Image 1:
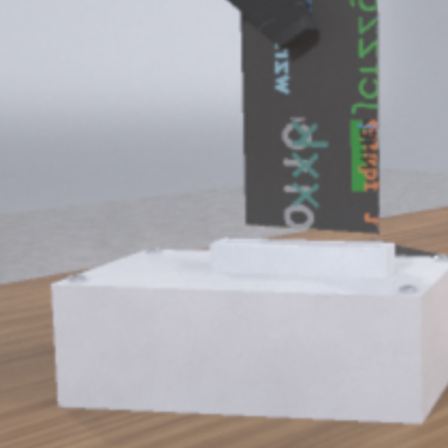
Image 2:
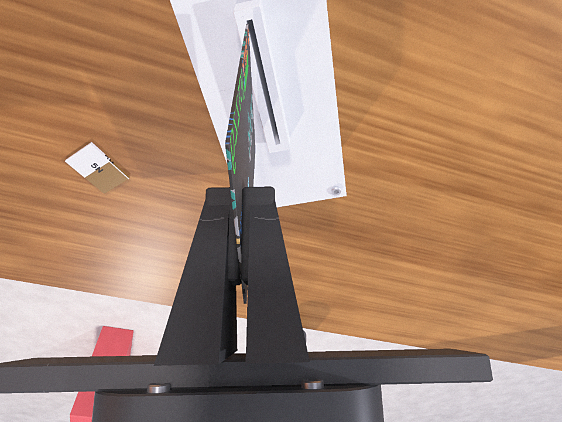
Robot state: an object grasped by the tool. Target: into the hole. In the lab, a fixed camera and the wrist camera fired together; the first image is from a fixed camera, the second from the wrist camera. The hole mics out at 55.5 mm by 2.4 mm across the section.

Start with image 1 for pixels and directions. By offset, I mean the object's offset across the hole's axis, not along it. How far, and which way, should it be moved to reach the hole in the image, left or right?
3.0 mm left
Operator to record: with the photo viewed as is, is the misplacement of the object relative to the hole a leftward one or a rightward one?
Rightward
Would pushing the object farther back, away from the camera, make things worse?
Yes
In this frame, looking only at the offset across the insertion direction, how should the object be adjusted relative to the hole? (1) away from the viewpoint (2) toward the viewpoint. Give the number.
2
